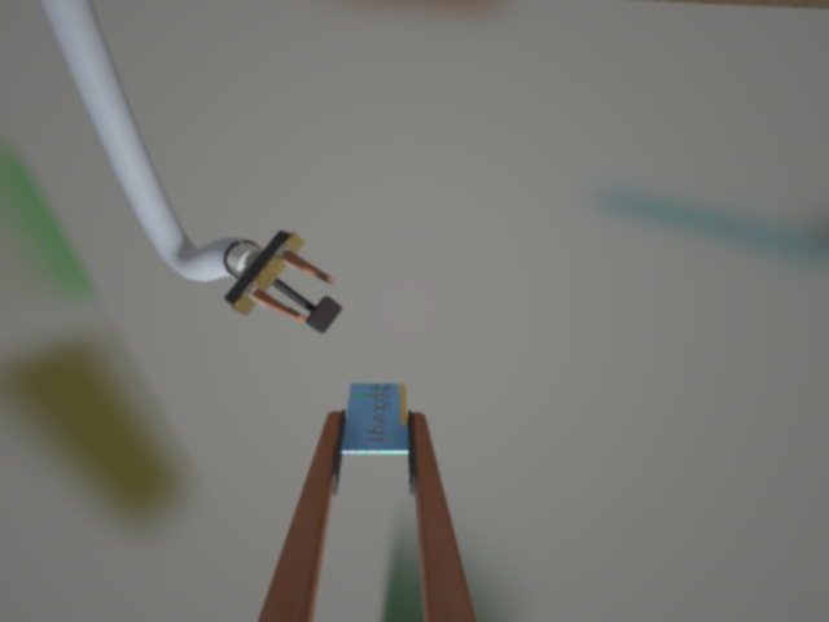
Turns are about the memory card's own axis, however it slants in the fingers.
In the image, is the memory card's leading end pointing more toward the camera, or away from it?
away
